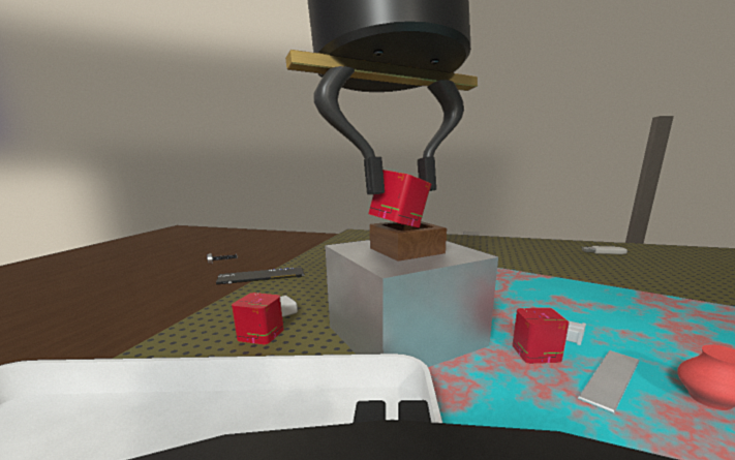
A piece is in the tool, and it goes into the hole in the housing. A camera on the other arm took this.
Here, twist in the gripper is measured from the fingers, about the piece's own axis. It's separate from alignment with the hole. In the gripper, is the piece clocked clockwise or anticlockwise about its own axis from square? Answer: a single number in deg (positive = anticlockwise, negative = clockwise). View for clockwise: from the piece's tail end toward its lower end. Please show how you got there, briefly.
Across its lower end, its midline runs from (379, 216) to (409, 225)
Square in the fingers, that would run from (383, 218) to (404, 224)
So it's rolled about 19° anticlockwise
=> 19
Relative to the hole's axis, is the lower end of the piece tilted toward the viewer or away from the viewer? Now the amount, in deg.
9 degrees toward
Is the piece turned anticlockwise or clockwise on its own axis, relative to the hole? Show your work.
Across its lower end, its midline runs from (379, 216) to (409, 225)
Matched to the hole, that would run from (383, 218) to (404, 224)
So it's rolled about 19° anticlockwise
=> anticlockwise
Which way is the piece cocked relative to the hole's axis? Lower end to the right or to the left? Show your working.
Lower end at (393, 221)
20 mm back along its center line: (402, 186)
If it were straight, that would be at (394, 185)
The difference has a component of 8.8 px to the right
At about 1.75 px/mm, that's 8.8 / 1.75 = 5.0 mm
Its tail end leans asin(5.0 / 20) = 14° that way, so its lower end points to the left
=> left
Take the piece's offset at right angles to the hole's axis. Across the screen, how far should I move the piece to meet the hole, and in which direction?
8.1 mm to the right
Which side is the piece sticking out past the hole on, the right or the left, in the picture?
left
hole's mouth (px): (407, 225)
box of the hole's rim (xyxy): [379, 220, 436, 231]
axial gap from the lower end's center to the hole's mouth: 4.9 mm
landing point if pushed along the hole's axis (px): (393, 229)
